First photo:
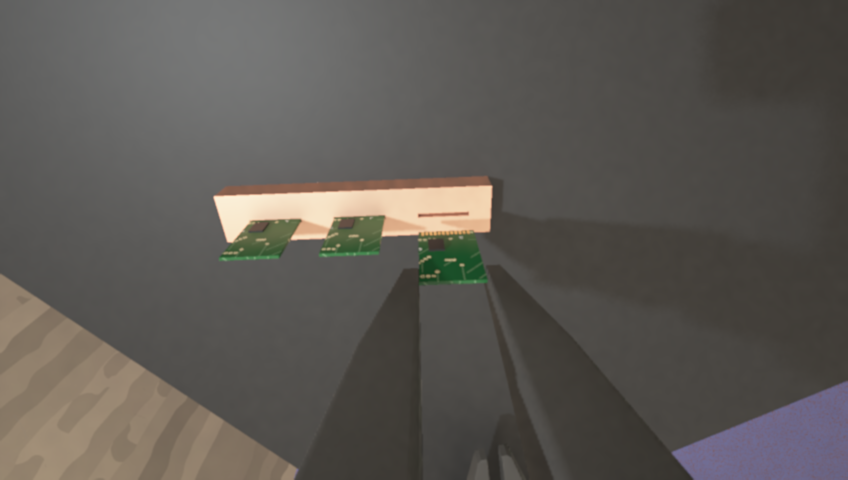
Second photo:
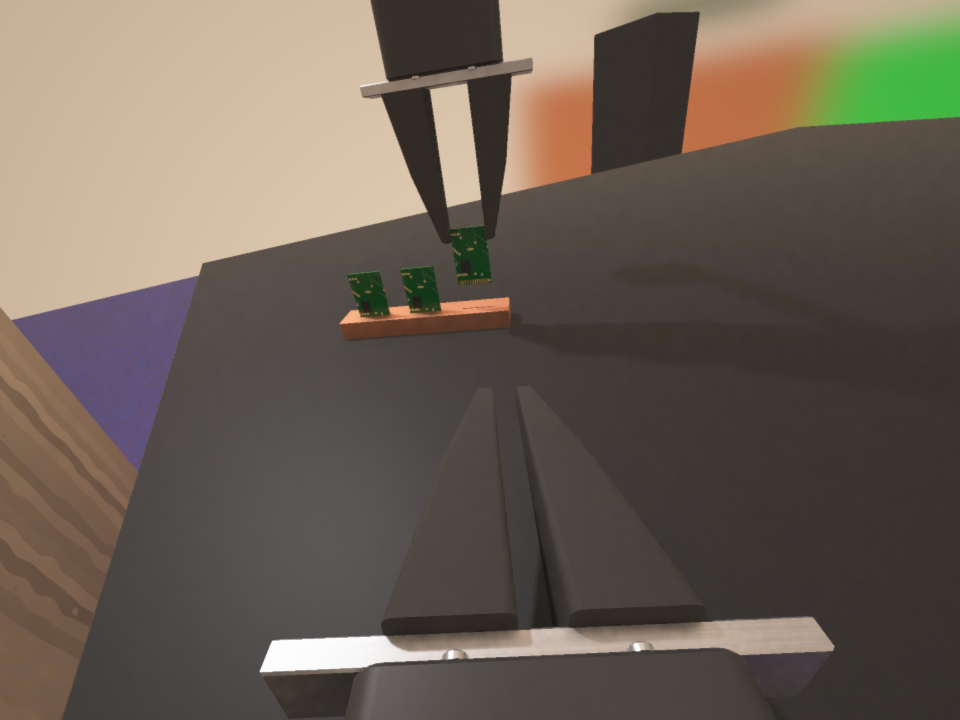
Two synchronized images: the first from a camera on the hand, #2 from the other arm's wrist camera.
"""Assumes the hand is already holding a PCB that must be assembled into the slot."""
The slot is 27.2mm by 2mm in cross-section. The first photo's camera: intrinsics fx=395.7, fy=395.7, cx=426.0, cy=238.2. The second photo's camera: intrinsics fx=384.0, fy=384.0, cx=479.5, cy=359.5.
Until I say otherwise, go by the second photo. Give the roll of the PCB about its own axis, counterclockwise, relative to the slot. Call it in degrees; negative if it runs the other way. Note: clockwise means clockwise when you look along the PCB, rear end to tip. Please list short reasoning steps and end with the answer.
Across its tip, its midline runs from (458, 285) to (491, 282)
Matched to the slot, that would run from (458, 285) to (491, 282)
So it's rolled about 0°
=> 0

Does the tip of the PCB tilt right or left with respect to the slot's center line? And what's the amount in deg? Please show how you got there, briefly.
Tip at (475, 283)
30 mm back along its center line: (470, 246)
If it were straight, that would be at (470, 246)
The difference has a component of 0.0 px right
At about 1.31 px/mm, that's 0.0 / 1.31 = 0.0 mm
Its rear end leans asin(0.0 / 30) = 0° that way
=> 0°
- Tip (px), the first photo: (446, 232)
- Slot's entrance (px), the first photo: (443, 214)
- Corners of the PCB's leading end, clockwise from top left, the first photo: (418, 231), (473, 229), (473, 232), (418, 234)
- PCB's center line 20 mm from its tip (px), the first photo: (448, 252)
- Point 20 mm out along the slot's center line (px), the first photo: (445, 231)
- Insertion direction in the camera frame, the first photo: [-0.02, -0.47, 0.88]
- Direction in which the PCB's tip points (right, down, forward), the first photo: [-0.02, -0.46, 0.89]
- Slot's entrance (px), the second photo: (478, 307)
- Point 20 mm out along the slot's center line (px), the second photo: (475, 284)
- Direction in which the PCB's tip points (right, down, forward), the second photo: [0.12, 0.85, 0.51]
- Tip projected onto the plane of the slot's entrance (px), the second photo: (478, 307)
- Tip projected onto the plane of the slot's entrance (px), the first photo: (443, 214)
